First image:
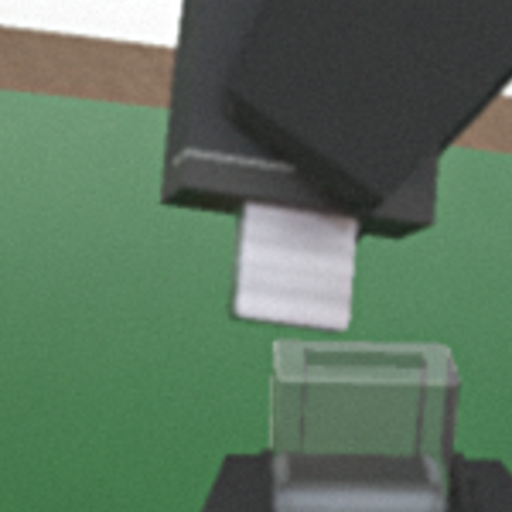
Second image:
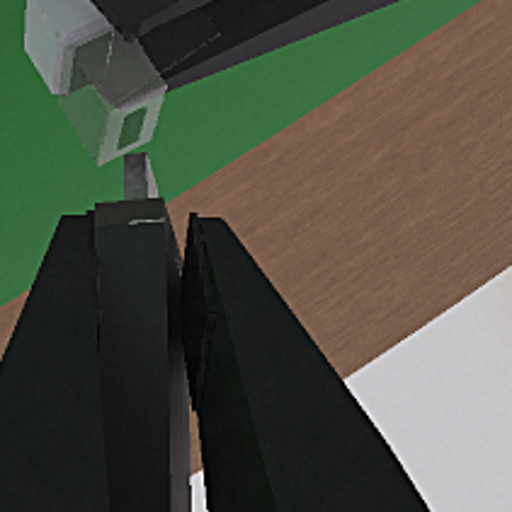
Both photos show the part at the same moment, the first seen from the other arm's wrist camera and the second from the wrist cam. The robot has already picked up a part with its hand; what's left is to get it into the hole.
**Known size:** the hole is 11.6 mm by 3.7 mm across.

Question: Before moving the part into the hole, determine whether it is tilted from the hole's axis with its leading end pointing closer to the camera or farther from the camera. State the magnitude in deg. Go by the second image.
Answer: 14° farther
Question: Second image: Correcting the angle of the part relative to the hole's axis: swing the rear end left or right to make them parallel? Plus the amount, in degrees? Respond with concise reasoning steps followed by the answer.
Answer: Leading end at (140, 170)
30 mm back along its center line: (145, 368)
If it were straight, that would be at (249, 345)
The difference has a component of 99.1 px left
At about 7.33 px/mm, that's 99.1 / 7.33 = 13.5 mm
Its rear end leans asin(13.5 / 30) = 27° that way, so its leading end points right
=> 27° right
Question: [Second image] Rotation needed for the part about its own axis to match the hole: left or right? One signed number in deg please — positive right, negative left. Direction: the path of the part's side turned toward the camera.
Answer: 14
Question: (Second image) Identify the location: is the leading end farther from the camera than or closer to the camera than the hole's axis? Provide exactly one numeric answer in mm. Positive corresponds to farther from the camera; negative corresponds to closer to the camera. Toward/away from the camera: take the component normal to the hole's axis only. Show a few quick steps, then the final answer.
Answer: The second image: leading end at (140, 170), hole at (131, 128)
The first image: leading end at (287, 324), hole at (365, 359)
Let g be the gap along the axis, d the offset away from the second image's camera, and s the offset to the right in the second image
s ≈ -2.0 mm
In the second image it looks 5.8 mm out along the axis: 0.95 g + 0.32 d = 5.8
In the first image it looks -7.6 mm across the axis (right is positive): -0.91 d + 0.42 s = -7.6
Solving: g = 3.6 mm, d = 7.4 mm
=> 7.4
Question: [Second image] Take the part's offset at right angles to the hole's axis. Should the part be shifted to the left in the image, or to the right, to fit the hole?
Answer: It should be shifted to the right.
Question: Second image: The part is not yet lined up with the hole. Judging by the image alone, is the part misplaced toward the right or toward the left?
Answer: Toward the left
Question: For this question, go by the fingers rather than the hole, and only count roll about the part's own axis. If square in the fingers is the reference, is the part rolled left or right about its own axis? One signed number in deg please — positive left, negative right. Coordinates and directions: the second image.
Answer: 14
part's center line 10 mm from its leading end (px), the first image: (295, 221)
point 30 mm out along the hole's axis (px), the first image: (384, 53)
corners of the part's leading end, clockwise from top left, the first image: (229, 319), (238, 315), (345, 329), (333, 333)
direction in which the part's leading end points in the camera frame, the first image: [-0.09, 0.99, -0.11]
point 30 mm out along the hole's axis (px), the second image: (245, 309)
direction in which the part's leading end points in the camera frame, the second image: [0.02, -0.89, 0.45]
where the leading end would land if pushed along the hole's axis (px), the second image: (128, 150)
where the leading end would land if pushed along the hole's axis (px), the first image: (285, 359)
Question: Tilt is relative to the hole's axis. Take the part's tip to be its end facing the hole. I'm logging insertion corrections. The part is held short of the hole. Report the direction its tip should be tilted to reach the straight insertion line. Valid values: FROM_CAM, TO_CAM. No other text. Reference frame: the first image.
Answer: FROM_CAM
